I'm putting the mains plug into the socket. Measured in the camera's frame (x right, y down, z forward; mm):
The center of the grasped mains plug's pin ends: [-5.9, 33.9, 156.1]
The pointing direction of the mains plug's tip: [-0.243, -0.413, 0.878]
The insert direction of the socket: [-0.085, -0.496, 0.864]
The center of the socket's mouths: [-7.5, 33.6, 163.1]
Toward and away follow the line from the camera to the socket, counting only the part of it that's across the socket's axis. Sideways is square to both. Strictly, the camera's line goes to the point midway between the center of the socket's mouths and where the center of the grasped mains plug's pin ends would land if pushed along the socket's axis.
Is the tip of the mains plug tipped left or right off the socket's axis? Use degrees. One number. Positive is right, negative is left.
-9

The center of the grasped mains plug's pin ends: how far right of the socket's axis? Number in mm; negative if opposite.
1.2

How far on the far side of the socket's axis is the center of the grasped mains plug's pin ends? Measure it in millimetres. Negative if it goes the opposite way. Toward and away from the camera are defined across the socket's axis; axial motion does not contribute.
-3.2

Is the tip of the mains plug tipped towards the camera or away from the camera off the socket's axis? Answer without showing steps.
away
